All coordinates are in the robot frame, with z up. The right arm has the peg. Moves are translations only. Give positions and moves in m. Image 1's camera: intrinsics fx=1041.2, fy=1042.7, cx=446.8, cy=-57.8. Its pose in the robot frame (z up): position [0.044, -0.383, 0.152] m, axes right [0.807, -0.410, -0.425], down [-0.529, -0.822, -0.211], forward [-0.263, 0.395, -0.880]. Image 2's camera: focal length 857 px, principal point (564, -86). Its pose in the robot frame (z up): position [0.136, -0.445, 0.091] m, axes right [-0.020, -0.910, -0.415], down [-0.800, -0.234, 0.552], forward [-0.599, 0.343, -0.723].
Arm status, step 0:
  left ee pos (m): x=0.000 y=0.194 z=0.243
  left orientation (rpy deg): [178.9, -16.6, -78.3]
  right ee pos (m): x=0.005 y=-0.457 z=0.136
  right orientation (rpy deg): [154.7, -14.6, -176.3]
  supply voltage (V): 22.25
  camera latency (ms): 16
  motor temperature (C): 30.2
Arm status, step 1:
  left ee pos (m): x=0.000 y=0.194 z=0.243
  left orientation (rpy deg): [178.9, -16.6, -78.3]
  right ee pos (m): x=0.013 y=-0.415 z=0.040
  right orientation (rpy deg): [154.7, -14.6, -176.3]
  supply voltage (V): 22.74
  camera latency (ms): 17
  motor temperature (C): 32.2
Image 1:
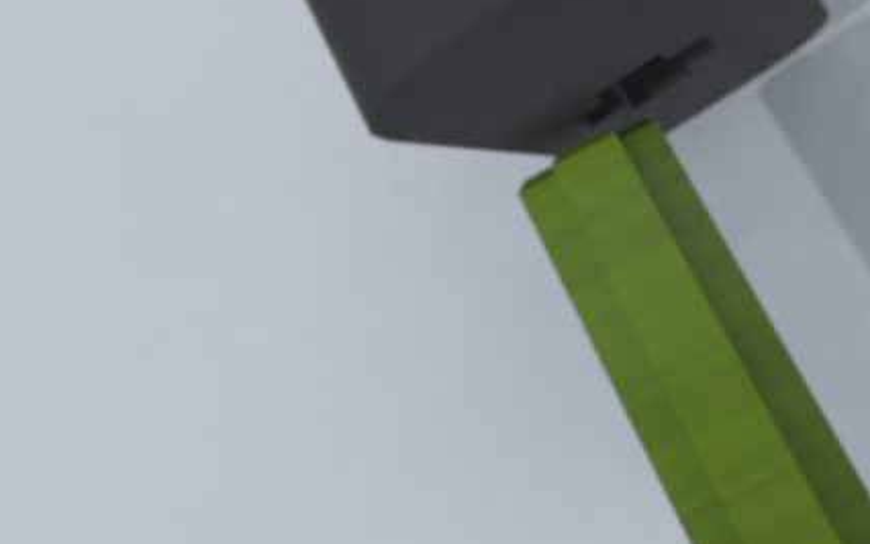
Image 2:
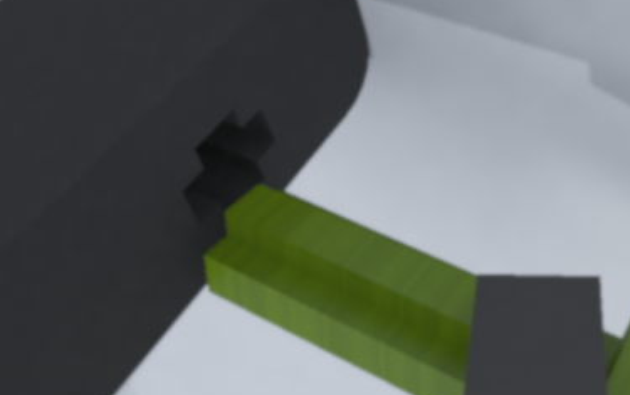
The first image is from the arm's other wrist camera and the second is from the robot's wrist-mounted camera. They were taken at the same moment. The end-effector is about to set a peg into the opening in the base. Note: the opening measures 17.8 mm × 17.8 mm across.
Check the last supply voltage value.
22.74 V
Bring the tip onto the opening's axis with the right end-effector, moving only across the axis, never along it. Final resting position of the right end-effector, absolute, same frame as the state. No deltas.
x=0.022 y=-0.415 z=0.034
